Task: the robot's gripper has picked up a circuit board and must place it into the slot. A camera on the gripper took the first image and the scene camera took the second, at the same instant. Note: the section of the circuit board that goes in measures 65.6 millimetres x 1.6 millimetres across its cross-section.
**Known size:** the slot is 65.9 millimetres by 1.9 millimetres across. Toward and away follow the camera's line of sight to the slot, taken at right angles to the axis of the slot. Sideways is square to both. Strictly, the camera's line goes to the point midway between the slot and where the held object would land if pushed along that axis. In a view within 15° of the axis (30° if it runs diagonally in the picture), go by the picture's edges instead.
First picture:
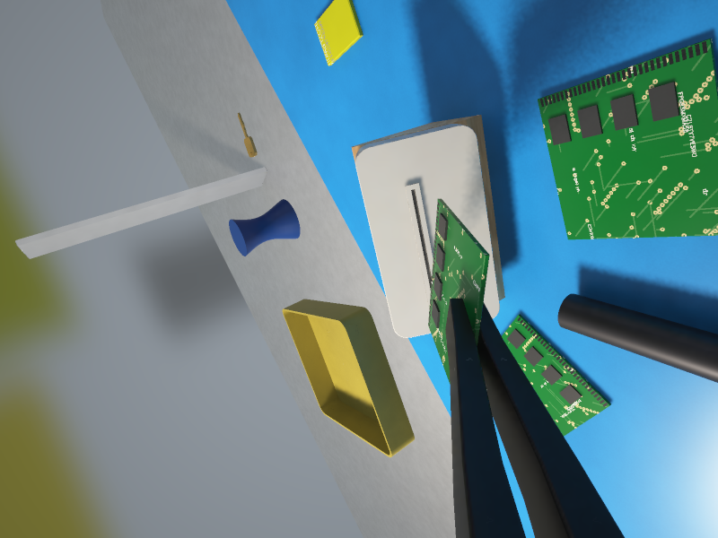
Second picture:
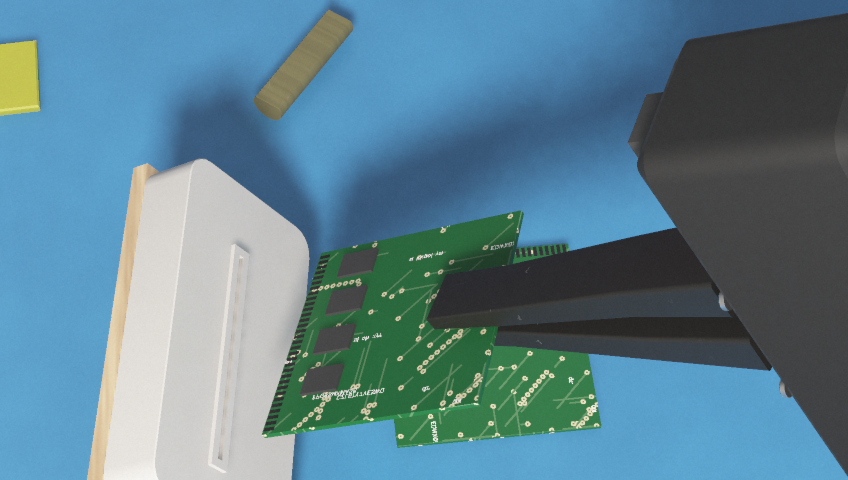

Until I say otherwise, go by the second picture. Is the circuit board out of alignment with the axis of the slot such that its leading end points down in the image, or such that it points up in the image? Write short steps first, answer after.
Leading end at (293, 341)
30 mm back along its center line: (381, 325)
If it were straight, that would be at (381, 318)
The difference has a component of 7.1 px down in the image
At about 3.62 px/mm, that's 7.1 / 3.62 = 2.0 mm
Its rear end leans asin(2.0 / 30) = 4° that way, so its leading end points up in the image
Final answer: Up
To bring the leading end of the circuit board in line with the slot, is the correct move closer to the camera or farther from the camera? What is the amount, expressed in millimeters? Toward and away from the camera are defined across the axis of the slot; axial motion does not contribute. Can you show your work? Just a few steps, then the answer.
The second picture: leading end at (293, 341), slot at (231, 354)
The first picture: leading end at (434, 265), slot at (424, 250)
Let g be the gap along the axis, d the offset away from the second picture's camera, and s the offset downward in the second picture
s ≈ 1.1 mm
In the second picture it looks 18.0 mm out along the axis: 0.81 g + 0.59 d = 18.0
In the first picture it looks 0.9 mm across the axis (right is positive): 0.95 d + 0.31 s = 0.9
Solving: g = 21.8 mm, d = 0.6 mm
Final answer: Closer, 0.6 mm
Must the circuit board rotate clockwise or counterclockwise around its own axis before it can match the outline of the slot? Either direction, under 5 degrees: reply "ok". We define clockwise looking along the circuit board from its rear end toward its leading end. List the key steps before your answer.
Across its leading end, its midline runs from (263, 433) to (321, 257)
Matched to the slot, that would run from (278, 445) to (307, 244)
So it's rolled about 13° clockwise
Final answer: Counterclockwise
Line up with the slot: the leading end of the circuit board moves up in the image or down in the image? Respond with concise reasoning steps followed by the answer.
Leading end at (293, 341), slot at (231, 354)
Gap along the axis ≈ 21.8 mm
Pushed straight in, it lands at (233, 357)
Its miss has a component of 3.8 px down in the image
Scale that way ≈ 3.43 px/mm
Offset = 3.8 / 3.43 = 1.1 mm
Final answer: Up
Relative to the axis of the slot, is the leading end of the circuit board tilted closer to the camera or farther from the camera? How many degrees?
Farther, 1 degree
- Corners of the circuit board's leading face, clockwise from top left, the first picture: (437, 200), (441, 200), (431, 322), (428, 323)
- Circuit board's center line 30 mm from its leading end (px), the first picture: (448, 294)
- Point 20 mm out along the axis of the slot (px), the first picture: (431, 263)
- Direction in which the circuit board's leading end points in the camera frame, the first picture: [-0.05, -0.40, 0.91]
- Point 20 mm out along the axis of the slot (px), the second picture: (286, 339)
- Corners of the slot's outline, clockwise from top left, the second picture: (239, 257), (243, 260), (222, 457), (218, 455)
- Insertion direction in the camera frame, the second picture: [-0.84, 0.24, 0.48]
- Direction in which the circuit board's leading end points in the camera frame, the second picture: [-0.85, 0.18, 0.50]
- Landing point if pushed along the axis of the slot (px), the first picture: (426, 251)
